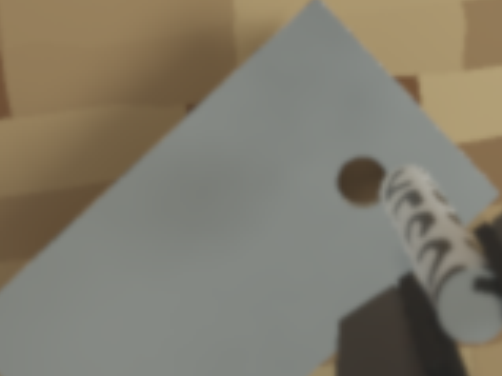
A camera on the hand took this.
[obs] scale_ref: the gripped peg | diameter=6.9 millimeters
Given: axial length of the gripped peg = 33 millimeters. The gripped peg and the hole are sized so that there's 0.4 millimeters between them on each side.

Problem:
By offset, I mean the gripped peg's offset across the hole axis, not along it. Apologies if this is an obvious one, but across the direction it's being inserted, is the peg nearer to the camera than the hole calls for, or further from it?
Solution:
nearer
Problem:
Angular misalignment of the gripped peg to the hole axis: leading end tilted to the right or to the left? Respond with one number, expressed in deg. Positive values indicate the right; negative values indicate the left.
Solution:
-3
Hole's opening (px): (362, 182)
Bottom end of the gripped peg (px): (408, 193)
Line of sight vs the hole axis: 18 degrees
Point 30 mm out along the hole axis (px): (386, 264)
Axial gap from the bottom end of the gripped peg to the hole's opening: 21 mm
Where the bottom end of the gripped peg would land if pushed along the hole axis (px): (388, 146)
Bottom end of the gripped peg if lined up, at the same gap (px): (377, 235)
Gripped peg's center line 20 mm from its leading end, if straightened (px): (434, 255)
